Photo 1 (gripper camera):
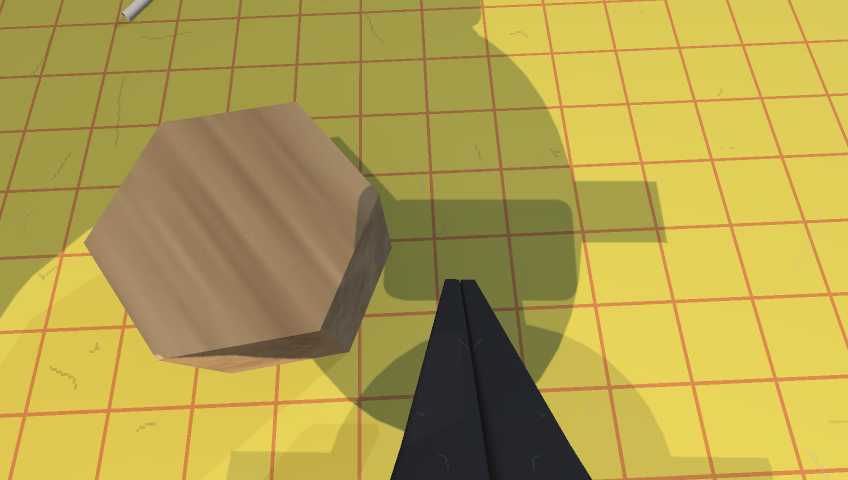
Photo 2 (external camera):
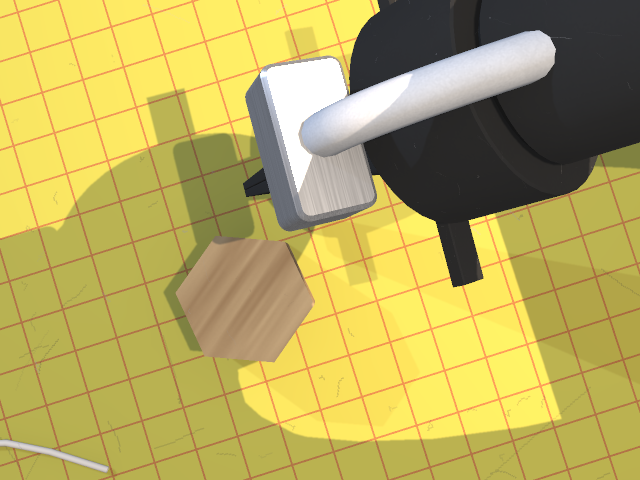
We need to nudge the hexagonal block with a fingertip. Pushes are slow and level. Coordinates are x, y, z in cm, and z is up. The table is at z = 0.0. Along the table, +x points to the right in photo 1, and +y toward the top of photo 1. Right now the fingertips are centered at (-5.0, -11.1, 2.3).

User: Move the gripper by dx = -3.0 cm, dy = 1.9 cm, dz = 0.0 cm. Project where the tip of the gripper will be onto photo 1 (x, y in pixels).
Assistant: (336, 234)

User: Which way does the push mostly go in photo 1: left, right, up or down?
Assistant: left

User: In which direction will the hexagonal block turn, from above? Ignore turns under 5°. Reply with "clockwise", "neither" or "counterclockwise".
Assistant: counterclockwise

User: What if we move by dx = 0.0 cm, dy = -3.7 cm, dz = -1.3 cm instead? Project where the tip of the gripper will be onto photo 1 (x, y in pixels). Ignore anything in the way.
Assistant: (459, 478)

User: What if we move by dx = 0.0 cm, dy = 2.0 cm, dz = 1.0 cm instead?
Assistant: (459, 214)

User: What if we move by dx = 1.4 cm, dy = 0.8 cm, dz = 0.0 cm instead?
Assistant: (514, 274)

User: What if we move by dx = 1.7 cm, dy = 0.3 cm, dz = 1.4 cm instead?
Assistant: (542, 281)

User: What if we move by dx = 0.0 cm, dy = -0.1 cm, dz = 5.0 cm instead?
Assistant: (480, 236)

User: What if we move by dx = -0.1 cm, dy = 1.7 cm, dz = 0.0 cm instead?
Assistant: (452, 238)

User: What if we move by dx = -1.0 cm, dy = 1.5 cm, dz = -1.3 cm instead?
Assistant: (416, 263)
